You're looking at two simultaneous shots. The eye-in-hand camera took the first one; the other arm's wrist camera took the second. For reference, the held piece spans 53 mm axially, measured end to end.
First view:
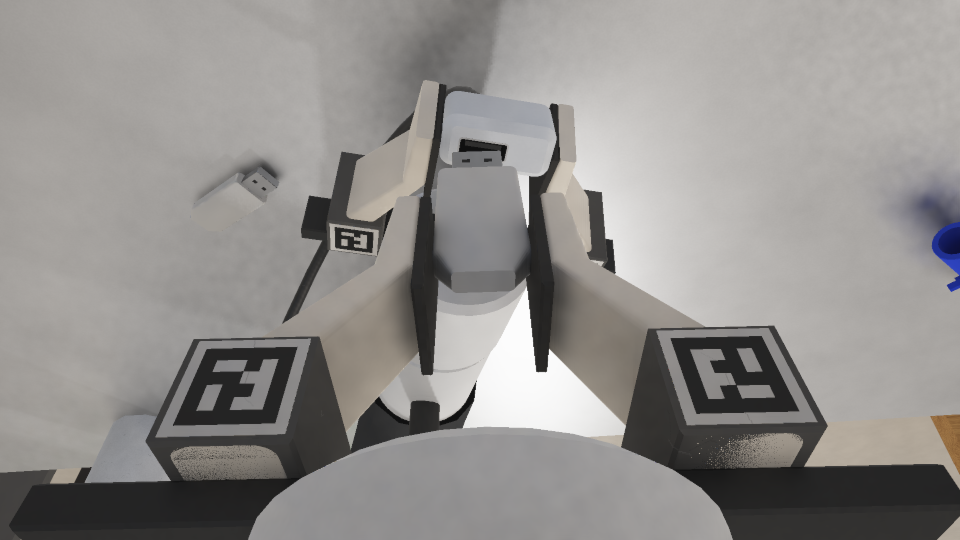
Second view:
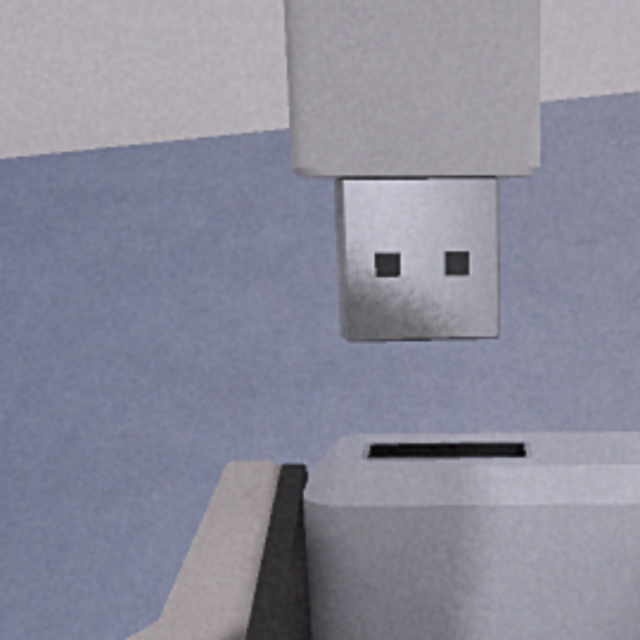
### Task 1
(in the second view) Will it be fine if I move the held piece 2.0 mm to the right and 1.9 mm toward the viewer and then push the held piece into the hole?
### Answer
No. Swing the held piece's back end 6° toward the viewer, pivoting on its tip. Twist it 11° clockwise, as seen from its back end. Then make that move, and slide it straight in.
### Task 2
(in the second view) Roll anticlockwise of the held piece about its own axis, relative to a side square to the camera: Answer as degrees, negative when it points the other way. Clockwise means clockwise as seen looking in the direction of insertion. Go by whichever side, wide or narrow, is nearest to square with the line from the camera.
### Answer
+9
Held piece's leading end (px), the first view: [476, 159]
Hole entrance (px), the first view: [482, 150]
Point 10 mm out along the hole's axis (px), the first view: [483, 170]
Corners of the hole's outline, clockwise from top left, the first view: [460, 138], [507, 145], [503, 161], [458, 154]
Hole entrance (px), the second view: [447, 450]
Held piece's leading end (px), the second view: [419, 339]
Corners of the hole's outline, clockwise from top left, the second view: [370, 444], [524, 442], [526, 458], [366, 459]
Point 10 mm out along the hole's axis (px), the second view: [444, 322]
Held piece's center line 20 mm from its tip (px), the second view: [413, 63]
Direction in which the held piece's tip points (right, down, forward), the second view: [0.01, 0.96, 0.27]
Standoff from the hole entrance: 8.5 mm
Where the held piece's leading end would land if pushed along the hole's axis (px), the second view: [422, 445]
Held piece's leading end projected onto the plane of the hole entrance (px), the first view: [476, 142]
